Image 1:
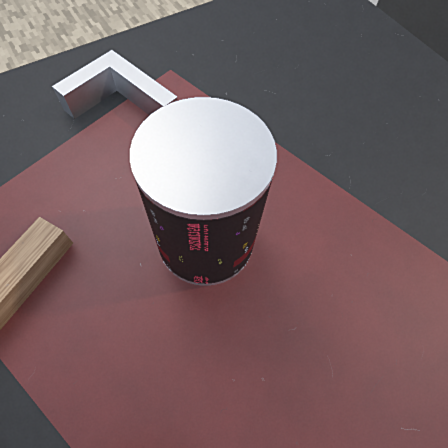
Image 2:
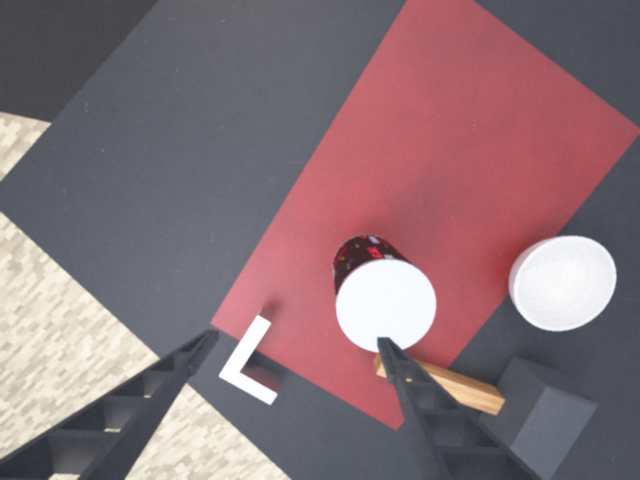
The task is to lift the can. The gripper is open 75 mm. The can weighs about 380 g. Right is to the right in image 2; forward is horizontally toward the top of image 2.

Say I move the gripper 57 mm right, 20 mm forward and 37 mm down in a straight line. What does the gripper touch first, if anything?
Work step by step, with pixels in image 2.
Path of the gripper's tip: (297, 337) to (399, 273)
Height above the table: 187 mm to 150 mm
Nothing is in the way.
Answer: Nothing
